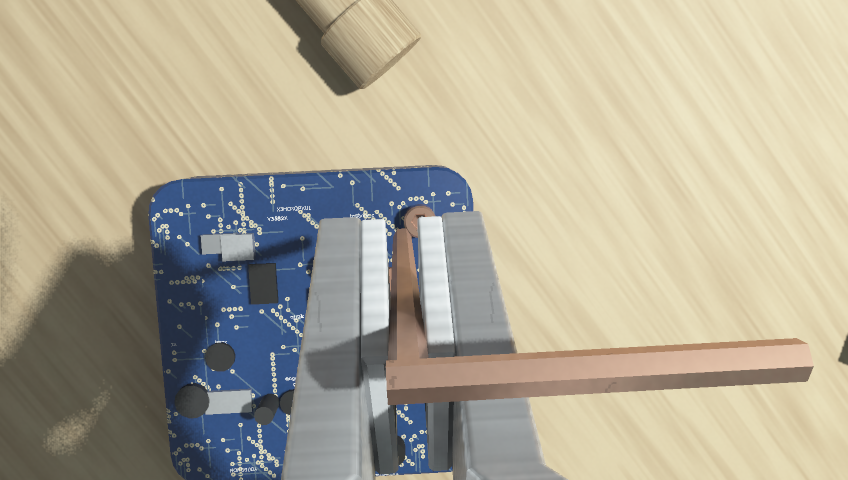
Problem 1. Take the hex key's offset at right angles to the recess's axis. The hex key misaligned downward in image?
No
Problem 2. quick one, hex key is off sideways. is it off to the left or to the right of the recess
to the left
